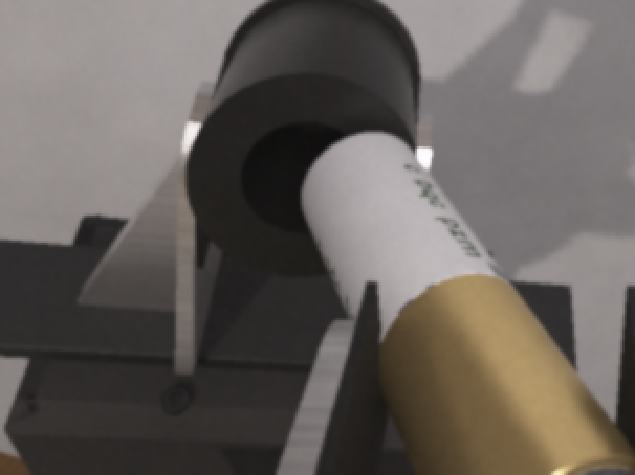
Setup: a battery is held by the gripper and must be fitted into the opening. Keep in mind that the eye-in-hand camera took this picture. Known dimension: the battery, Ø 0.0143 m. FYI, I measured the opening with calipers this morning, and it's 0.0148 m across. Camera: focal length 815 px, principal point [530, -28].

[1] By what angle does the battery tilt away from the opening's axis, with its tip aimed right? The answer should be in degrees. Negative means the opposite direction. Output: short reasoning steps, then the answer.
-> Tip at [361, 186]
30 mm back along its center line: [458, 353]
If it were straight, that would be at [353, 366]
The difference has a component of 105.1 px right
At about 11.64 px/mm, that's 105.1 / 11.64 = 9.0 mm
Its rear end leans asin(9.0 / 30) = 17° that way, so its tip points left
So: -17
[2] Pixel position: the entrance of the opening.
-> [305, 178]
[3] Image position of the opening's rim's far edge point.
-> [299, 232]
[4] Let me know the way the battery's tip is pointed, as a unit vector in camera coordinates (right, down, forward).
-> [-0.46, -0.27, 0.85]
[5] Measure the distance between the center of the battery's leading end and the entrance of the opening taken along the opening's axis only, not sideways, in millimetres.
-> 2.1
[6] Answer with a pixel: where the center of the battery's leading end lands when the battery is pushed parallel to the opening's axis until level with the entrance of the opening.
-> [362, 177]
